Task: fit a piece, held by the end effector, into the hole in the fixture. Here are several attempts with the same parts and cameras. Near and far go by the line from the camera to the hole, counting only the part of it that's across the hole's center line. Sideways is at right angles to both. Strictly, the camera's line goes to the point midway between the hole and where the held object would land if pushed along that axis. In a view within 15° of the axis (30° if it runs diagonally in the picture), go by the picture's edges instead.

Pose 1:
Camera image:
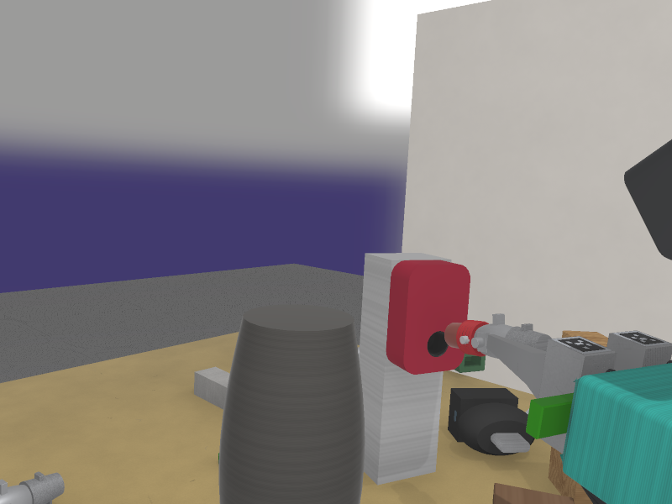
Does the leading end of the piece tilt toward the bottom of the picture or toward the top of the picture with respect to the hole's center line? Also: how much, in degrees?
9.7 degrees down
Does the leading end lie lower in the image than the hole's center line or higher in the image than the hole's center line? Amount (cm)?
0.8 cm higher
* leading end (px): (453, 334)
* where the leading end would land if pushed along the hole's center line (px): (439, 328)
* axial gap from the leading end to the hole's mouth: 1.3 cm

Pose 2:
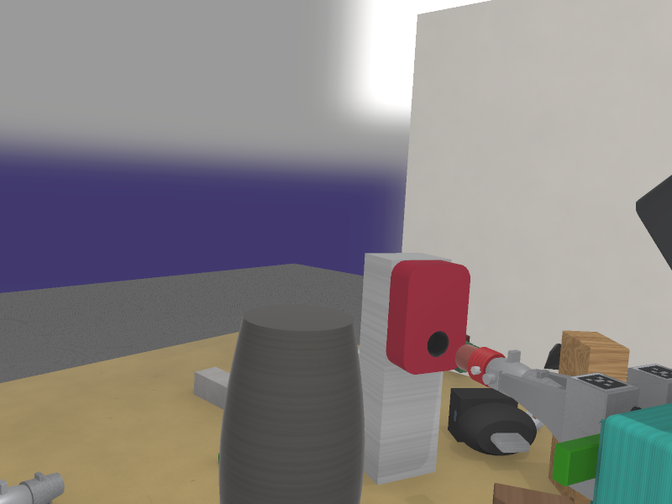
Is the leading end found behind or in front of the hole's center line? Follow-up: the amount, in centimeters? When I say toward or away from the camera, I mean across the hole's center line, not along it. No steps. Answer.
0.0 cm
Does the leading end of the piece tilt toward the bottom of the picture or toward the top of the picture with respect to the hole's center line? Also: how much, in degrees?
0.0 degrees
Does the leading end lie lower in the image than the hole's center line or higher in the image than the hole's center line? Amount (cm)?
0.0 cm
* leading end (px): (464, 356)
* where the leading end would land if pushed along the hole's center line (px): (438, 344)
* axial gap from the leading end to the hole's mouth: 2.4 cm

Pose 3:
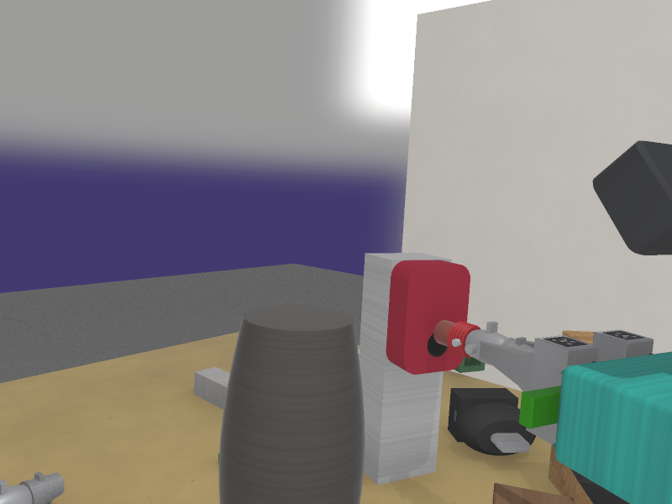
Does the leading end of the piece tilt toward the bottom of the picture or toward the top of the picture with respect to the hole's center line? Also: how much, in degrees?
3.7 degrees down
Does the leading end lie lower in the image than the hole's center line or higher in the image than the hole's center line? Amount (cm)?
0.7 cm higher
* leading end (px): (441, 331)
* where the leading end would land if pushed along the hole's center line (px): (440, 331)
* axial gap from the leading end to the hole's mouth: 0.1 cm

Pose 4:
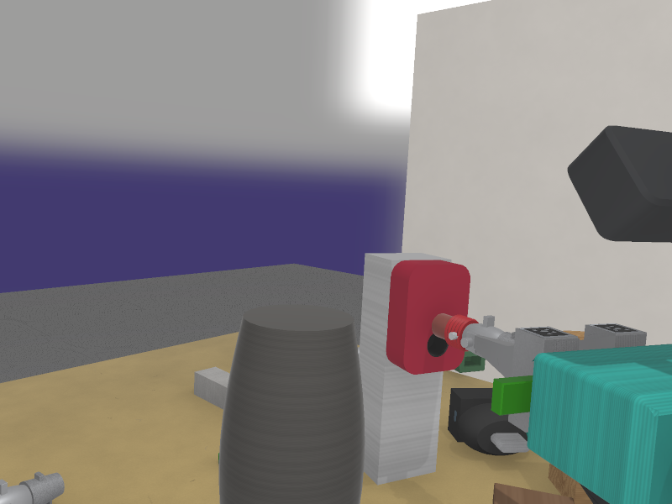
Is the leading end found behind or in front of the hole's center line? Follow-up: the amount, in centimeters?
0.5 cm in front
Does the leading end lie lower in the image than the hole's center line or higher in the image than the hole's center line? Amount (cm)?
1.1 cm higher
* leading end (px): (440, 324)
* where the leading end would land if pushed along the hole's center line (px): (439, 324)
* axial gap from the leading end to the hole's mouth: 0.1 cm

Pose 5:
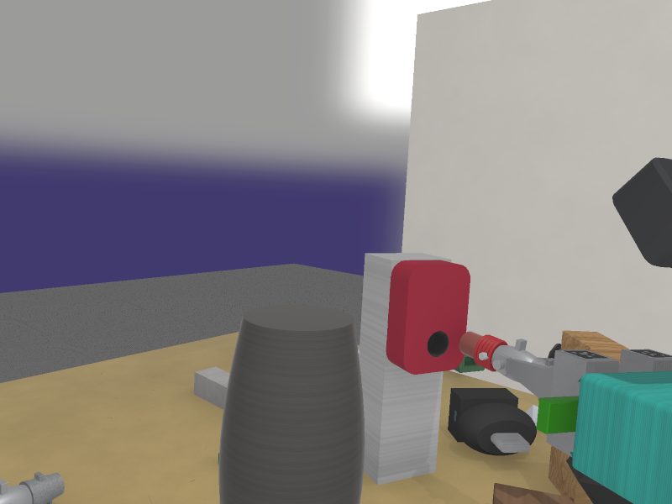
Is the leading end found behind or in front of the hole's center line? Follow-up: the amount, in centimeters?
1.4 cm behind
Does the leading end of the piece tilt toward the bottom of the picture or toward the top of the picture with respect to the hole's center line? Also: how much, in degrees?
0.5 degrees up
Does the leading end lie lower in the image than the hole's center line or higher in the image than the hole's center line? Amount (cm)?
0.8 cm higher
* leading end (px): (466, 342)
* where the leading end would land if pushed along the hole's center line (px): (460, 339)
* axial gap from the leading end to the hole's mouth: 0.6 cm

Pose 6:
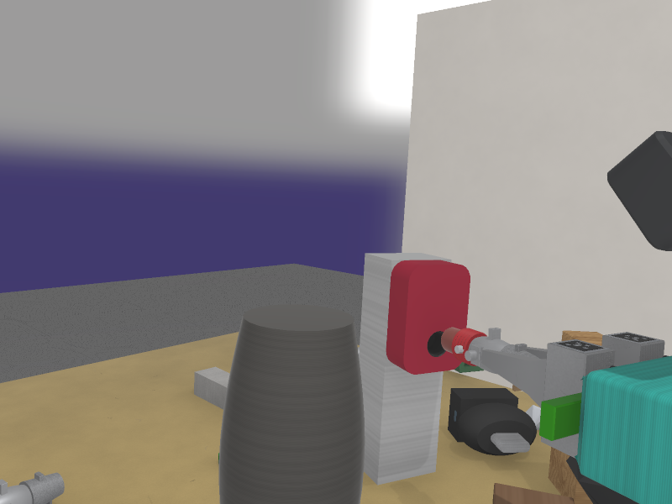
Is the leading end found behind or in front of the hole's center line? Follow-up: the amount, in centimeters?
0.2 cm in front
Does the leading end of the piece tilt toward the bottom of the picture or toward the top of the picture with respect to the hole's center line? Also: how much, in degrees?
2.0 degrees down
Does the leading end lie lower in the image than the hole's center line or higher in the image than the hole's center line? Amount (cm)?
0.5 cm higher
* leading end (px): (450, 339)
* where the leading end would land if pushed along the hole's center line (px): (438, 334)
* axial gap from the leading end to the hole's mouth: 1.1 cm

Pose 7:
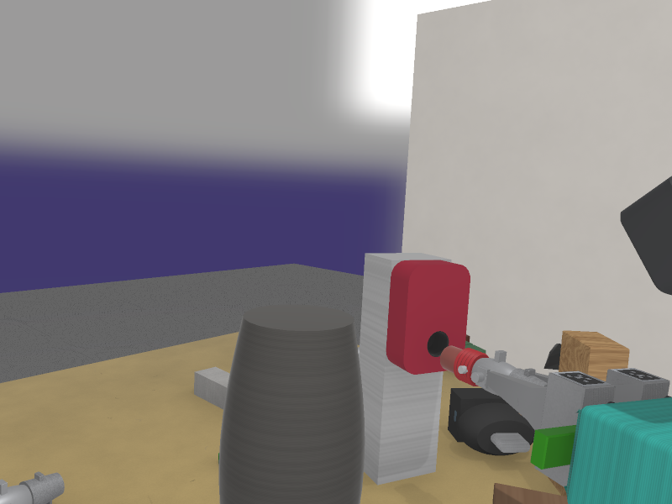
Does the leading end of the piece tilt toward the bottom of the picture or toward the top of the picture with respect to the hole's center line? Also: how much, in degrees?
2.9 degrees down
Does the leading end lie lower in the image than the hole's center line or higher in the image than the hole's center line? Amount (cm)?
0.4 cm lower
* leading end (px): (448, 357)
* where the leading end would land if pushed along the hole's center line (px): (436, 351)
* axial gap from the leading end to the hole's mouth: 1.1 cm

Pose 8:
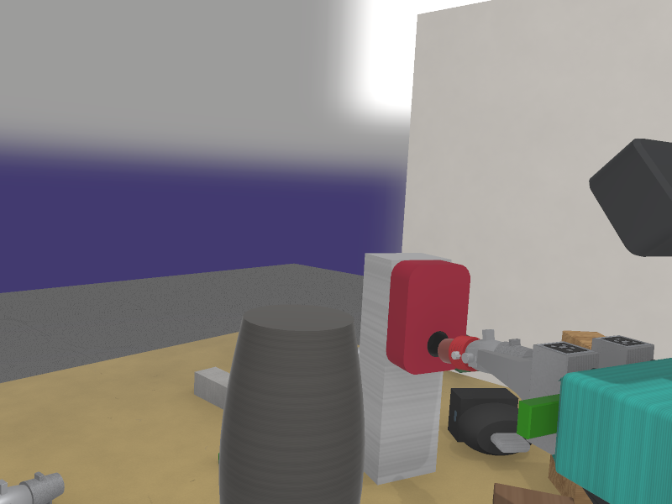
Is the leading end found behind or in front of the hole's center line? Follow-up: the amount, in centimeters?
0.2 cm behind
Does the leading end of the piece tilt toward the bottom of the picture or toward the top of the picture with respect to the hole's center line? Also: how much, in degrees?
10.8 degrees down
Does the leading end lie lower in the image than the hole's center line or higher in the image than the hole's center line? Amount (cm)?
0.1 cm lower
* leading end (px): (447, 350)
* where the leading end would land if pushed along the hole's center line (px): (439, 346)
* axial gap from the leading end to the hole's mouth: 0.7 cm
